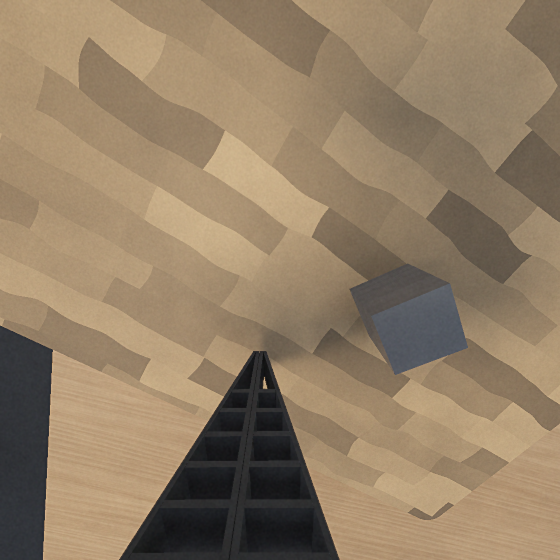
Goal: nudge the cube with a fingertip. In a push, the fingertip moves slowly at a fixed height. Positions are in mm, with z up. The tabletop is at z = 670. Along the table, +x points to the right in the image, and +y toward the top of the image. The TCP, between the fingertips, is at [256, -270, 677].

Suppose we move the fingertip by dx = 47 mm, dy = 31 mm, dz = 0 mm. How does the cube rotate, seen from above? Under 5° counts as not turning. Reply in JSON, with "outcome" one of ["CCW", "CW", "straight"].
{"outcome": "CW"}

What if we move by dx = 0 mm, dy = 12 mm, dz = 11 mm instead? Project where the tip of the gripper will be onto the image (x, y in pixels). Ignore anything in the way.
[257, 355]

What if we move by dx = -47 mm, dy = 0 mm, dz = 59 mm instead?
[41, 524]

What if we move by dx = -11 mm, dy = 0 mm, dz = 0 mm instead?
[237, 363]
